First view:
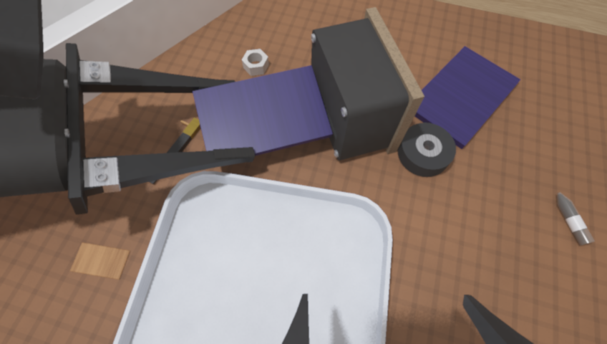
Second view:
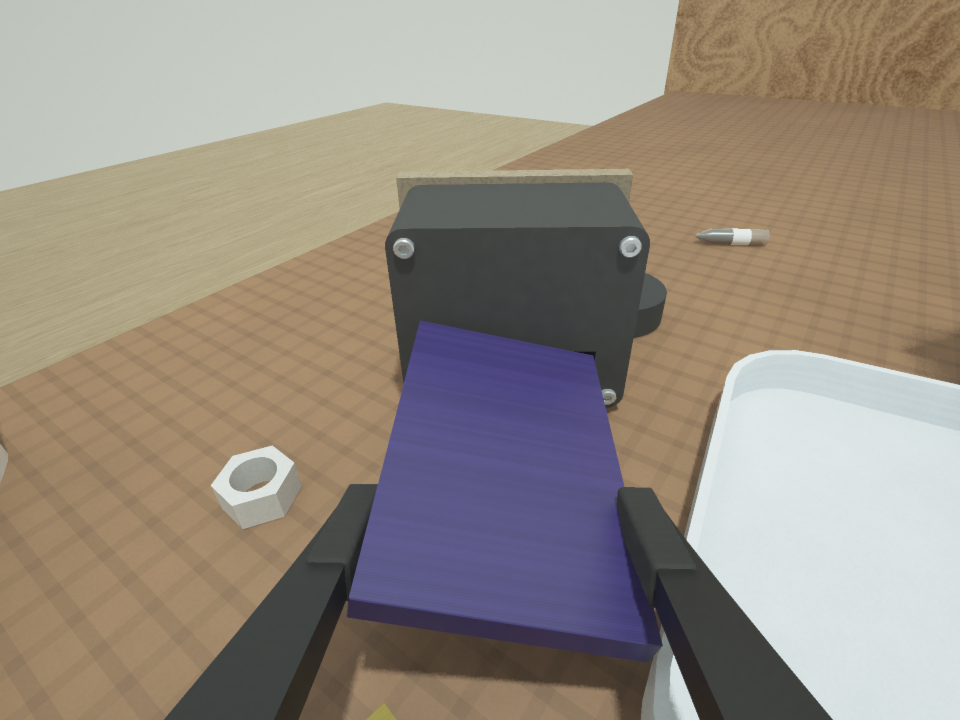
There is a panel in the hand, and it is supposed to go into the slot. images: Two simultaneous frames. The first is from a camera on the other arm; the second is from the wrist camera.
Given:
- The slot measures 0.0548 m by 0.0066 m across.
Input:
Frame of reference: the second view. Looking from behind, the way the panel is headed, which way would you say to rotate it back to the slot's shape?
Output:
Counterclockwise.

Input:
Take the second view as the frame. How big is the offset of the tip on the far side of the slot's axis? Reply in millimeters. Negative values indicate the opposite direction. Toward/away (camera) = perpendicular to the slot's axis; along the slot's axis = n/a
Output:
-7.2

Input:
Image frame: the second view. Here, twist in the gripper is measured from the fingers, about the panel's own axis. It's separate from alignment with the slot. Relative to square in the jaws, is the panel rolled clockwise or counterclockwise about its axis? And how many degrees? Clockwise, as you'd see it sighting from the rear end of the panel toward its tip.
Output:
clockwise, 13°

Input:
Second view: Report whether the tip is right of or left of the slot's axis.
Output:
left

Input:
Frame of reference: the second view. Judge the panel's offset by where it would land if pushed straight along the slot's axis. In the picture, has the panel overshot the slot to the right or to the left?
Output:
It has overshot to the left.
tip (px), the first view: (321, 100)
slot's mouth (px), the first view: (324, 106)
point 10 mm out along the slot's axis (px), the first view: (311, 110)
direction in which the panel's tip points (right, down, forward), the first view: [0.96, -0.25, 0.12]
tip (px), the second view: (505, 346)
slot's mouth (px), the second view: (508, 360)
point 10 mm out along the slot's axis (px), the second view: (509, 379)
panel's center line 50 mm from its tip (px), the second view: (505, 468)
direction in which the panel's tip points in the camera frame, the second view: [0.04, -0.57, 0.82]
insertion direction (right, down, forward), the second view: [0.03, -0.58, 0.82]
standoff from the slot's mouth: 2.5 mm
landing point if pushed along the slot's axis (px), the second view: (505, 341)
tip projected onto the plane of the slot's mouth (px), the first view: (324, 99)

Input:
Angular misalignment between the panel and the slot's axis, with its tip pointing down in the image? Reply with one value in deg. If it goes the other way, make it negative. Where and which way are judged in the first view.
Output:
0

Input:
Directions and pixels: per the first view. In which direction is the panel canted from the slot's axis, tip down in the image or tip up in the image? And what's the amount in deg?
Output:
0°
